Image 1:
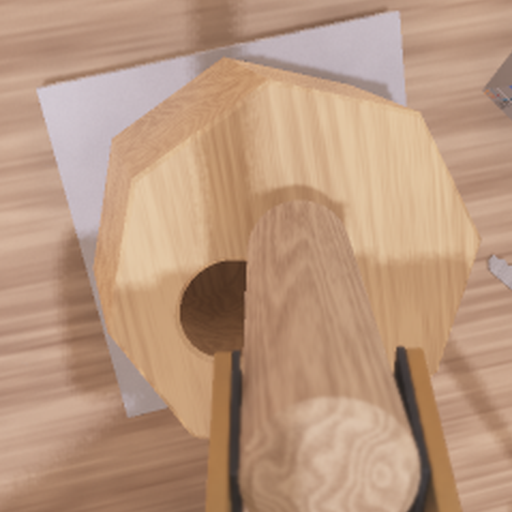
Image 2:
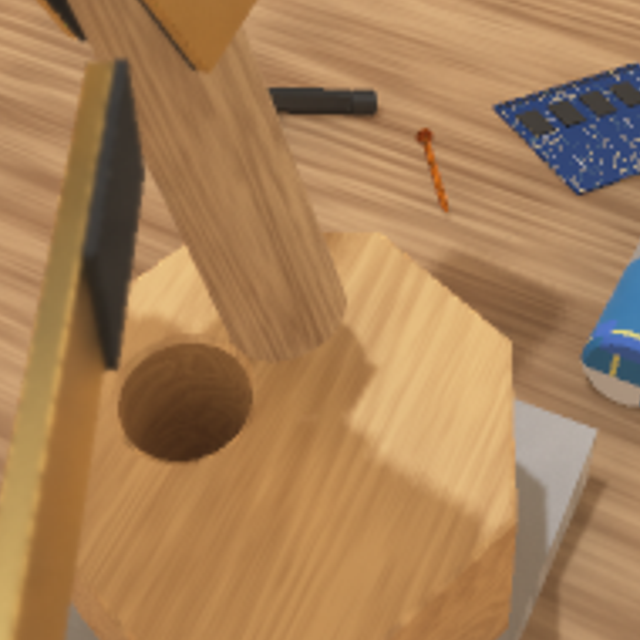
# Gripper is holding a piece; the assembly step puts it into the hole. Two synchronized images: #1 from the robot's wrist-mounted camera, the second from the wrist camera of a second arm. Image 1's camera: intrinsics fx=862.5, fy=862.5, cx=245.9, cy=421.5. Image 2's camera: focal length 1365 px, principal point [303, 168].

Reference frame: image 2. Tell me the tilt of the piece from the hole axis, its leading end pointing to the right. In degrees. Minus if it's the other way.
8.9
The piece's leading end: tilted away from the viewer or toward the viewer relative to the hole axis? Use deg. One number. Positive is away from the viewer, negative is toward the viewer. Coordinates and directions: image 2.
-10.3
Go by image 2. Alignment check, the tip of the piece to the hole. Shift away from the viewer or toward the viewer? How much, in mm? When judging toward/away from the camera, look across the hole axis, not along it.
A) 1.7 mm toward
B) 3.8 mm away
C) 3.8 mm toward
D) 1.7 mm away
C
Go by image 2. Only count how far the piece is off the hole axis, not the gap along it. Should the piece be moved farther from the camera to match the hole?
No
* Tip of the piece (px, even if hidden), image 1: [298, 249]
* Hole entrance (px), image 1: [232, 312]
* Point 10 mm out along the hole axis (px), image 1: [240, 324]
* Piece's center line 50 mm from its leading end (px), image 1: [307, 316]
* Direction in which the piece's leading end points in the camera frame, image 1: [0.01, -0.48, 0.88]
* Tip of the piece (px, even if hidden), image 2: [289, 318]
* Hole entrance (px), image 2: [184, 396]
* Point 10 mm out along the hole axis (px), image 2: [177, 374]
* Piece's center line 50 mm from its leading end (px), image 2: [220, 158]
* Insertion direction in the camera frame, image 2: [0.08, 0.64, 0.77]
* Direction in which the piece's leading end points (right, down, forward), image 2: [0.27, 0.71, 0.64]
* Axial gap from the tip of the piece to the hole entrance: 16.0 mm
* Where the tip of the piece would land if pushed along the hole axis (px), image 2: [295, 356]
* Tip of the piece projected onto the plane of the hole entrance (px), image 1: [283, 233]
